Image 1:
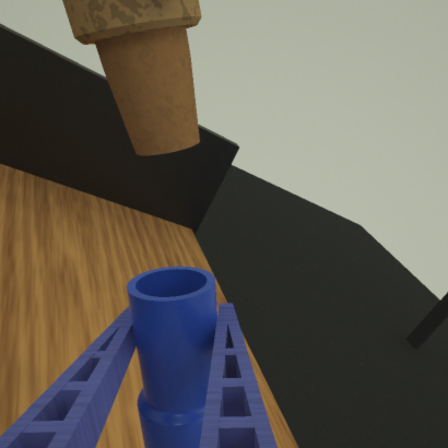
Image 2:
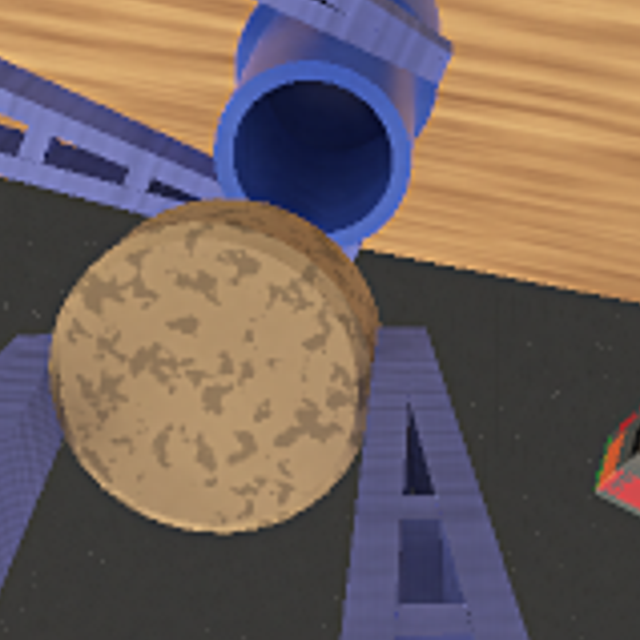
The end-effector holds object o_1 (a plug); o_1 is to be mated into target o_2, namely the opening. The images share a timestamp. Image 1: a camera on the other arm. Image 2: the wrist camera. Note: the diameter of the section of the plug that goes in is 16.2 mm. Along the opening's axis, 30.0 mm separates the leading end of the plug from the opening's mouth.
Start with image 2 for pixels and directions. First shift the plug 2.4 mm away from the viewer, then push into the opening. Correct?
No. That move goes the wrong way. Tilt the plug's rear end 4 deg to the right and 8 deg away from the viewer, pivoting on its tip. Move the plug 2.4 mm toward the viewer. Then push it straight in.
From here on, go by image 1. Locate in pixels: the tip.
(168, 146)
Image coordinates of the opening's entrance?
(171, 282)
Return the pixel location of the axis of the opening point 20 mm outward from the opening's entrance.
(162, 196)
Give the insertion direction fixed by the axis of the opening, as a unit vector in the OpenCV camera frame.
[0.01, 0.89, 0.46]
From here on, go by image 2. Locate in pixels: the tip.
(270, 285)
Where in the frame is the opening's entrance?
(312, 158)
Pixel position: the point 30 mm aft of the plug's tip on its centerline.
(210, 383)
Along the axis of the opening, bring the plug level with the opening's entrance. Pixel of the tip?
(302, 177)
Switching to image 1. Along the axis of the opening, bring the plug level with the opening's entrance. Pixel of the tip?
(181, 282)
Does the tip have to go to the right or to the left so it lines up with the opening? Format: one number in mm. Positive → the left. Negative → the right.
2.3
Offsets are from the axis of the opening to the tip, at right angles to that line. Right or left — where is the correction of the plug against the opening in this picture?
Left
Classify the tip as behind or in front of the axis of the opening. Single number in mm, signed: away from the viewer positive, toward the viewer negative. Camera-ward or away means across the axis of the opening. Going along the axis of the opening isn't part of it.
-0.6
